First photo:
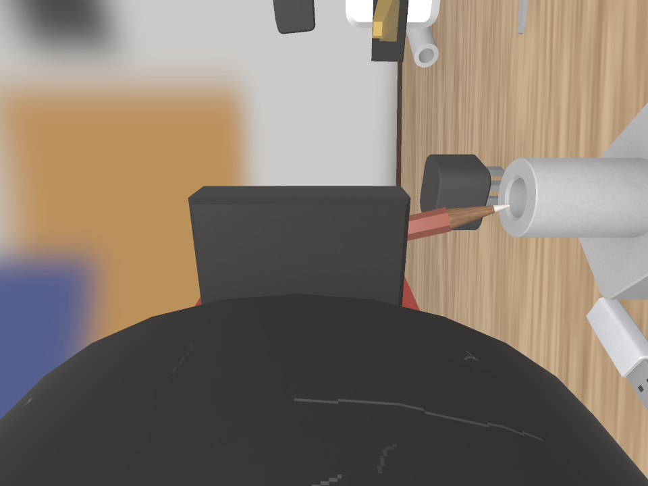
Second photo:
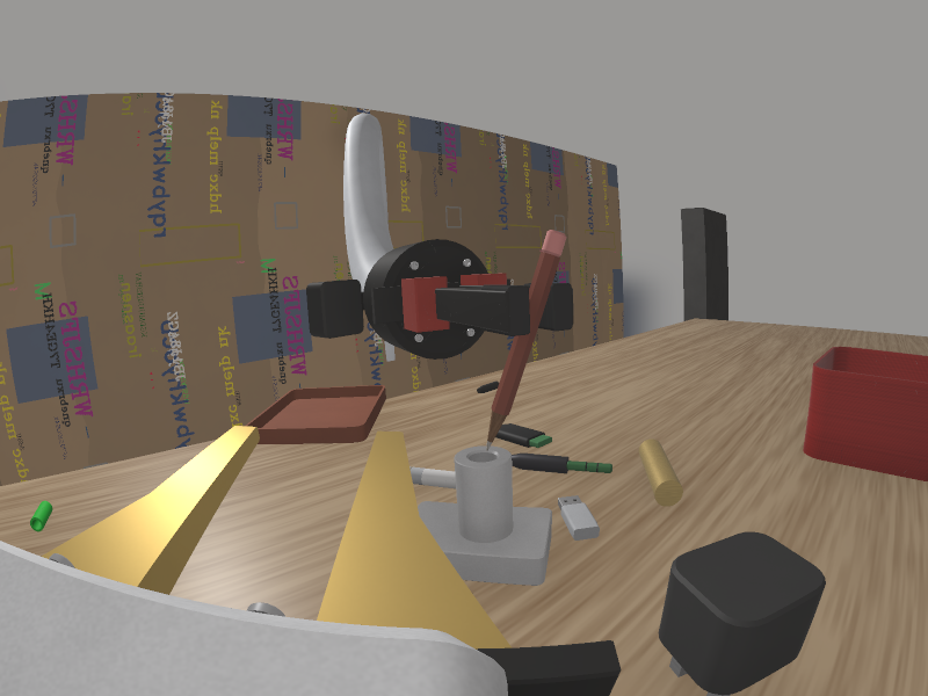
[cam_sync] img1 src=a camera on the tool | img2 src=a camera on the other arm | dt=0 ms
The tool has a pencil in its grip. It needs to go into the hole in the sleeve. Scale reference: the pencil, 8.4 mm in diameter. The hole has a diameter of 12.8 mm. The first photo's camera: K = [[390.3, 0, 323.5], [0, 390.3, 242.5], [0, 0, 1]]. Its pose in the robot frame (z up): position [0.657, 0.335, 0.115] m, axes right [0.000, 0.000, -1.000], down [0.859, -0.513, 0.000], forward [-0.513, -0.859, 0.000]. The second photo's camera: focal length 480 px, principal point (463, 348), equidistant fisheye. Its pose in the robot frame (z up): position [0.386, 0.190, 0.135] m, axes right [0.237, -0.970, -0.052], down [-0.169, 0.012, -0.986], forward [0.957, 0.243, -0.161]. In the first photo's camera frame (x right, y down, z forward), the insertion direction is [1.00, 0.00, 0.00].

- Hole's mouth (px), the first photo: (515, 198)
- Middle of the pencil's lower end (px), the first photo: (509, 205)
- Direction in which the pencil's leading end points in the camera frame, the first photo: [0.94, -0.21, -0.26]
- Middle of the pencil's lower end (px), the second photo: (486, 450)
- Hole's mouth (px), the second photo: (482, 455)
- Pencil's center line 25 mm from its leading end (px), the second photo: (504, 399)
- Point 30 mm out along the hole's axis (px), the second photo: (479, 390)
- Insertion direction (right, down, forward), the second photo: [0.05, 0.99, 0.16]
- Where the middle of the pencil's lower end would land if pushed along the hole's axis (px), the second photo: (486, 454)
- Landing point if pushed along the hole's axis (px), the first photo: (514, 205)

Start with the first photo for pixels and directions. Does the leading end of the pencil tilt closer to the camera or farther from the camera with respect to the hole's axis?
Closer

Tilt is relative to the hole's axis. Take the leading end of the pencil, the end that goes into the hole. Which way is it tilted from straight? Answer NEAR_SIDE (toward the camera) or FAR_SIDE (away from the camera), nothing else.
NEAR_SIDE

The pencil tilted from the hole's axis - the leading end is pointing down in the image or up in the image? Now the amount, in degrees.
14° up
